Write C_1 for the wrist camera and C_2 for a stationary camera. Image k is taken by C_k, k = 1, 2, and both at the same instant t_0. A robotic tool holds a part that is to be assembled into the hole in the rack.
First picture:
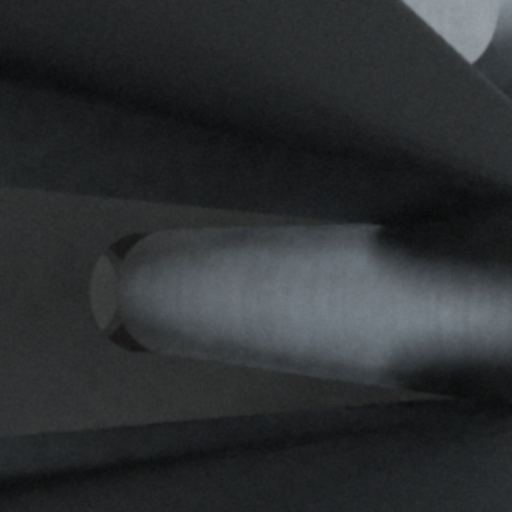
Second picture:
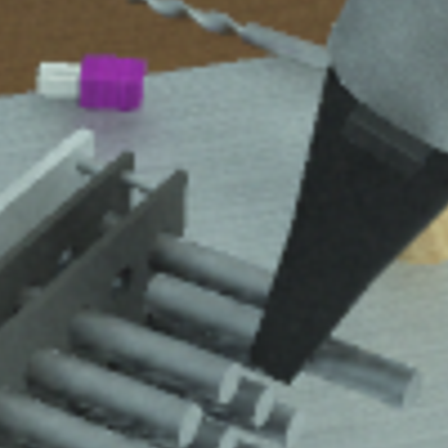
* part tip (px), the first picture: (173, 292)
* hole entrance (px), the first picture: (148, 293)
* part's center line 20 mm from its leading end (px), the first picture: (289, 299)
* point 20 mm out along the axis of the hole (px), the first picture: (248, 296)
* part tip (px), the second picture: (155, 292)
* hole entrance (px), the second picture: (120, 288)
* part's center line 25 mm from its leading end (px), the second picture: (234, 322)
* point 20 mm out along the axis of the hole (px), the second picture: (183, 311)
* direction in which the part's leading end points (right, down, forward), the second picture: [-0.83, -0.28, 0.48]
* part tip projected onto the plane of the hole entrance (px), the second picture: (121, 280)
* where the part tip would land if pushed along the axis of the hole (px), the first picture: (124, 291)

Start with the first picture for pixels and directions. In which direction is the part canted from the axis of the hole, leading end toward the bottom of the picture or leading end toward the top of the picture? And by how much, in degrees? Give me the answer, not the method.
up, 1°

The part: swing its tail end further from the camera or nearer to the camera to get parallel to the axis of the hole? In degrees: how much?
0°

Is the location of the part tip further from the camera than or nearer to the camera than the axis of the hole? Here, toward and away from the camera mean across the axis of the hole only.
nearer
